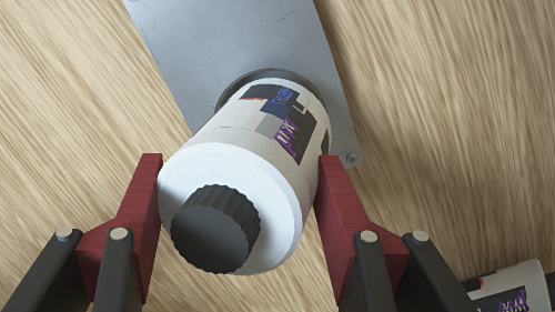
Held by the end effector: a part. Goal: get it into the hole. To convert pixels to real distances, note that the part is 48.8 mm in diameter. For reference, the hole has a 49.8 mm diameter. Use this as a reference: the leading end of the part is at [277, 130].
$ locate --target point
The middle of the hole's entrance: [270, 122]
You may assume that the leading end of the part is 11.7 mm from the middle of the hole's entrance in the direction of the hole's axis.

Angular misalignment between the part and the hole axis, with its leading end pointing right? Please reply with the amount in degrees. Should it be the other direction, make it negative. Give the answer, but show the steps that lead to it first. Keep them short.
Leading end at [277, 130]
50 mm back along its center line: [243, 185]
If it were straight, that would be at [290, 196]
The difference has a component of 44.8 px left
At about 2.91 px/mm, that's 44.8 / 2.91 = 15.4 mm
Its tail end leans asin(15.4 / 50) = 18° that way, so its leading end points right
So: 18
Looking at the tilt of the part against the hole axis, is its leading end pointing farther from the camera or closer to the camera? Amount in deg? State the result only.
7° farther
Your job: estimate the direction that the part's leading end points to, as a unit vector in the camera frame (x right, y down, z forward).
[0.40, -0.50, 0.77]
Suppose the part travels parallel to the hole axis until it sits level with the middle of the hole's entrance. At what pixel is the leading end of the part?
[274, 118]
